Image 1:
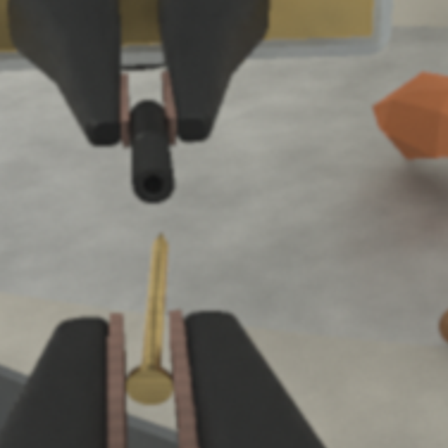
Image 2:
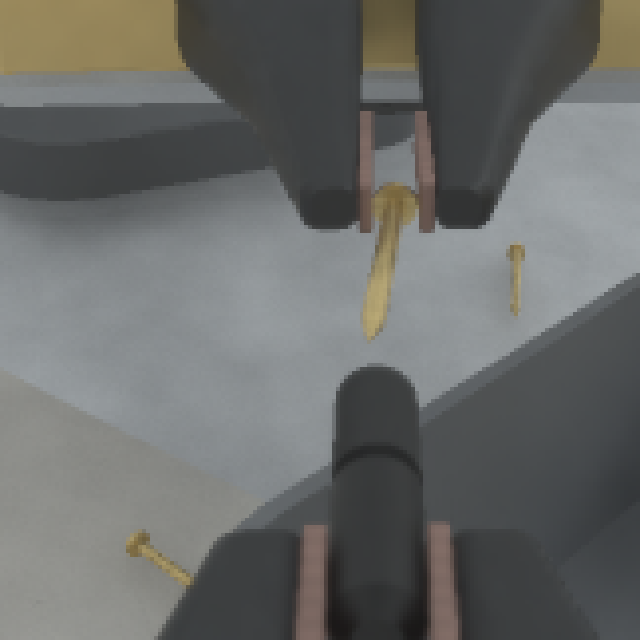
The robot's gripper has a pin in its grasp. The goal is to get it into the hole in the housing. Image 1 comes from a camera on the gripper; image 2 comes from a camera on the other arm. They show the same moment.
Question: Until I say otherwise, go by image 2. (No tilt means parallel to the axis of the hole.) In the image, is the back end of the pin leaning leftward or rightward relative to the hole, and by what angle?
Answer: Rightward, 5°

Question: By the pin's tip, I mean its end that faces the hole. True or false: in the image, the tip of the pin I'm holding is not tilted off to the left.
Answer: False

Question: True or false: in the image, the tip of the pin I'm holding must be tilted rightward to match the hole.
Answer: True

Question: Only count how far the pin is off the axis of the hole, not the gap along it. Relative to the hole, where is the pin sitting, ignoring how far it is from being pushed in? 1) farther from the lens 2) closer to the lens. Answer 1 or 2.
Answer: 1

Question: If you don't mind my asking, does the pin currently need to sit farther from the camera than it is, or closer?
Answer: closer

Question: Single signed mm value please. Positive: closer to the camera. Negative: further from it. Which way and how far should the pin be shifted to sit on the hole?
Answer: 1
